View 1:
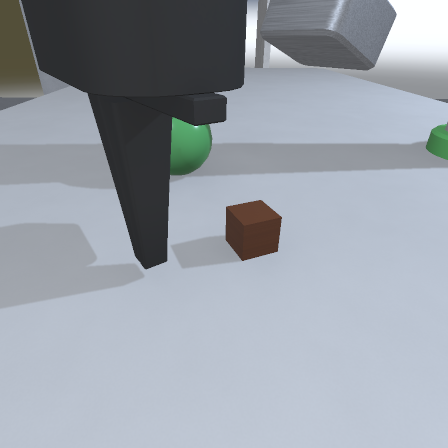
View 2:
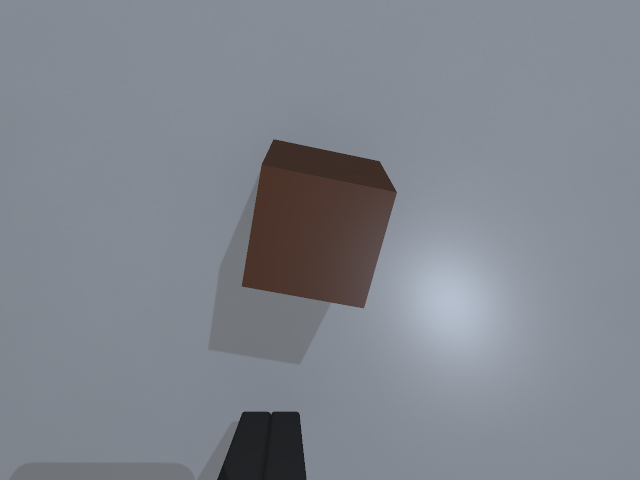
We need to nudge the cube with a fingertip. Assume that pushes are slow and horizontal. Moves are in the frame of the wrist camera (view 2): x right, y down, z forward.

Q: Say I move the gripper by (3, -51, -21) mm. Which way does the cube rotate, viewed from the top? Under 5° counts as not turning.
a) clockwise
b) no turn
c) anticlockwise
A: a

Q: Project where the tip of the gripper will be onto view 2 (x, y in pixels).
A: (276, 202)

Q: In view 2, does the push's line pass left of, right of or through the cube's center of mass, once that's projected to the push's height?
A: Left of it
